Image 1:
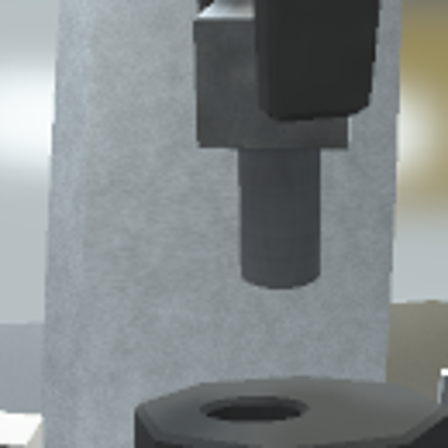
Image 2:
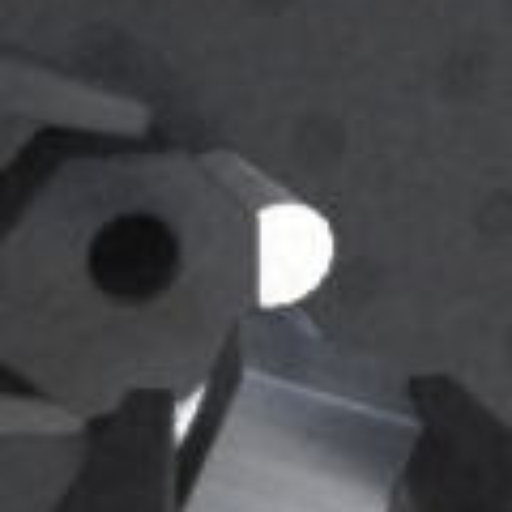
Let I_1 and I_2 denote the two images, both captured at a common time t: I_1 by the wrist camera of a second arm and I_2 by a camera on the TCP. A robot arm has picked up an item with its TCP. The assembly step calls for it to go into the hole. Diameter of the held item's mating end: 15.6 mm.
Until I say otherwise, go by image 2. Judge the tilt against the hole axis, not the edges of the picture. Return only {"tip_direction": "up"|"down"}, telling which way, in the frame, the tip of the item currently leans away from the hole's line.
{"tip_direction": "down"}
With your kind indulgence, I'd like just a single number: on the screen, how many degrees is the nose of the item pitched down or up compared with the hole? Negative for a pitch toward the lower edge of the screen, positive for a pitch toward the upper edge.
-5°
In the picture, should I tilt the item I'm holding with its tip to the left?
Yes
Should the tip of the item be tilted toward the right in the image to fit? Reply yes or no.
no
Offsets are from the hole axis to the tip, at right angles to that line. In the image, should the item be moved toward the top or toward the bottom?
Top
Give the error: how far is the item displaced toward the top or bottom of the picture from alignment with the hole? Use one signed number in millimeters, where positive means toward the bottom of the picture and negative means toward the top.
+10.3 mm
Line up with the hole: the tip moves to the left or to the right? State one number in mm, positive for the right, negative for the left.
-19.3
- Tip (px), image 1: (280, 272)
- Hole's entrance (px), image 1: (254, 408)
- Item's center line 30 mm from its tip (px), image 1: (279, 125)
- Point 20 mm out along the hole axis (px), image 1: (253, 297)
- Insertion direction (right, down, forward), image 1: [0.01, 0.99, -0.11]
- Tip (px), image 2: (273, 345)
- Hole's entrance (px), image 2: (133, 259)
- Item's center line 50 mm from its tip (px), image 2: (297, 474)
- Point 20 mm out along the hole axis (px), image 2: (163, 300)
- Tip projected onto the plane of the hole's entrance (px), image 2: (232, 298)
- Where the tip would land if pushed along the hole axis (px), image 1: (281, 382)
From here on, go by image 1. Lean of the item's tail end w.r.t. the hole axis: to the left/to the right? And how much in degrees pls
0 degrees
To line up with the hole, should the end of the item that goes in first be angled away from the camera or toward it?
toward
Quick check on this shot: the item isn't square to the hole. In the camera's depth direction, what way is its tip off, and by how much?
Away from the camera, 18°
